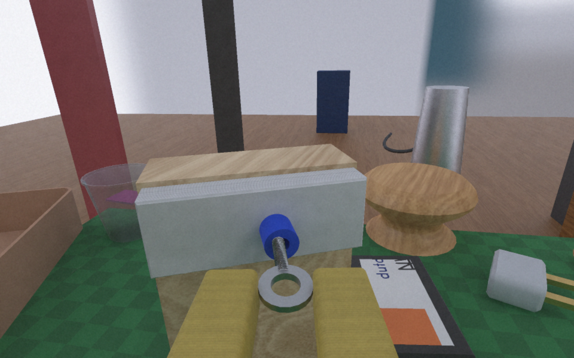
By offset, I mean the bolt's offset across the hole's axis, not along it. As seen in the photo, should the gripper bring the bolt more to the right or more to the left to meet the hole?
It should bring it more to the right.
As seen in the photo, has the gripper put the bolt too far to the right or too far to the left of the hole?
It has put it too far to the left.
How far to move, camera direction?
2.1 mm away from the camera.
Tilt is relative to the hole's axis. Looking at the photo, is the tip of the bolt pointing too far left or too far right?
It's pointing too far right.
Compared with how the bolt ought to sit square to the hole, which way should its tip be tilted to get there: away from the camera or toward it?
Away from the camera
